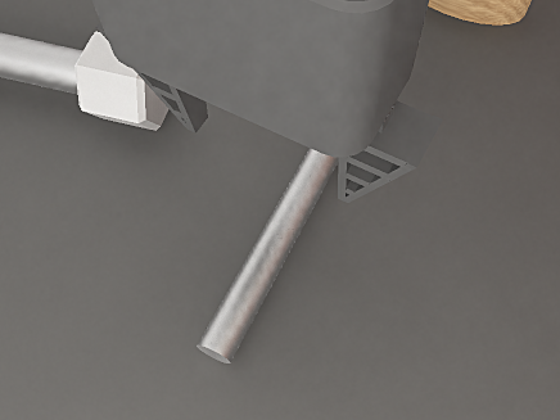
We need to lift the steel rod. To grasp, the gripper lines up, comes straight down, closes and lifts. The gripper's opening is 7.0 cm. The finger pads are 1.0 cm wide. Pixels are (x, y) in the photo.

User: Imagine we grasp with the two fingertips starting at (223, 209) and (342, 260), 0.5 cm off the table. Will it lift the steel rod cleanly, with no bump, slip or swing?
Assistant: Yes
